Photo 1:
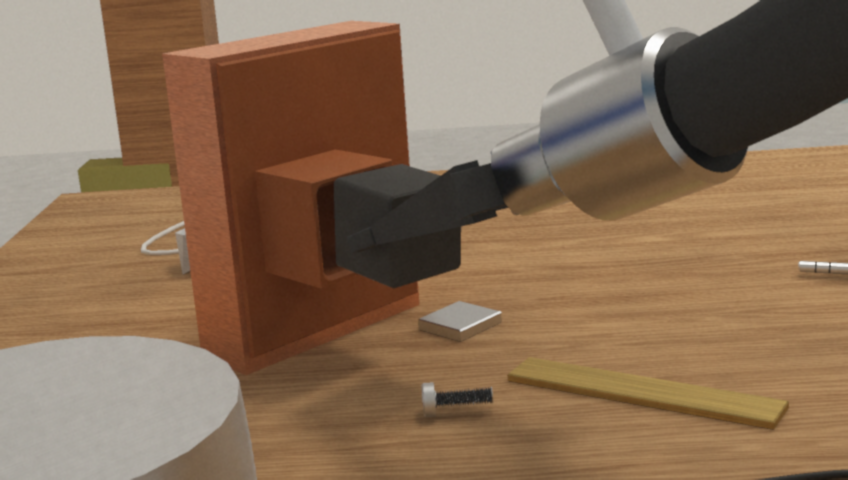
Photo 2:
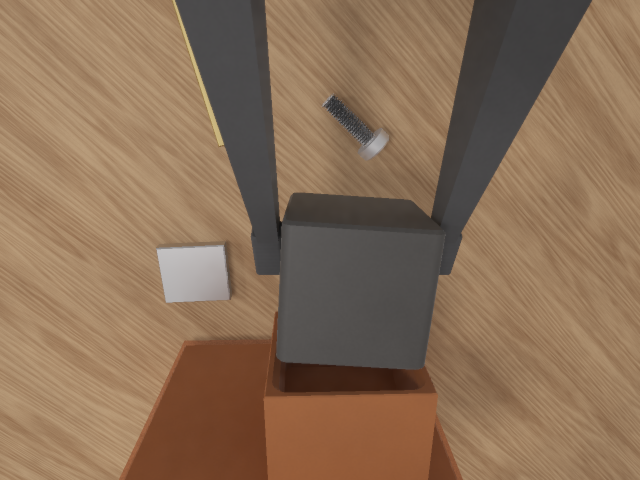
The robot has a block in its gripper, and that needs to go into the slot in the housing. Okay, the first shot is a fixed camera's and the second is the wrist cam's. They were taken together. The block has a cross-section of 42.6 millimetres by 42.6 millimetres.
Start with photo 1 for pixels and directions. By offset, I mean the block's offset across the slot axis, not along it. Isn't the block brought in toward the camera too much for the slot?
Yes
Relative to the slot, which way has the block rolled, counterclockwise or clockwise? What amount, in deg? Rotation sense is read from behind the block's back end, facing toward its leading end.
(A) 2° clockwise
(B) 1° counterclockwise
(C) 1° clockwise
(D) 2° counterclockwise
A
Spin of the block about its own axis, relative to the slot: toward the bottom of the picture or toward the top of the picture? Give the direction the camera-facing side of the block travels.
Up
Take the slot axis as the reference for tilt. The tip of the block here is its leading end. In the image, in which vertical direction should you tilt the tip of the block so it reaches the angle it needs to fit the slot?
Down
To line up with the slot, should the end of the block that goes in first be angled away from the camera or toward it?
toward
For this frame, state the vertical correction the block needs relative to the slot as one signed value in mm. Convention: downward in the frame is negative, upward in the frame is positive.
-5.3 mm
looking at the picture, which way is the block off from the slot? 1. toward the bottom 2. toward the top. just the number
2
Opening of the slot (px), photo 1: (357, 222)
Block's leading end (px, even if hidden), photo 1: (369, 214)
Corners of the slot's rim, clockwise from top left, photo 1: (318, 189), (387, 169), (393, 254), (326, 278)
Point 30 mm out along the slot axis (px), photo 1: (400, 233)
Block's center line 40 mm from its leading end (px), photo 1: (425, 233)
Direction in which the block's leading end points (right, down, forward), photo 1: [-0.66, -0.23, 0.72]
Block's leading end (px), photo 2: (346, 330)
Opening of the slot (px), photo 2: (343, 345)
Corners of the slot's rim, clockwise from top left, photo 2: (284, 315), (393, 314), (421, 385), (278, 388)
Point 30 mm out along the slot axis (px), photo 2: (345, 266)
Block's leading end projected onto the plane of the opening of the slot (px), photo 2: (345, 355)
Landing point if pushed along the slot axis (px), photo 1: (356, 211)
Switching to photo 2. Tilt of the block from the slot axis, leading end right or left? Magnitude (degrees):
Left, 4°
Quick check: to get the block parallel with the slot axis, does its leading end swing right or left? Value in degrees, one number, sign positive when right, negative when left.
+4
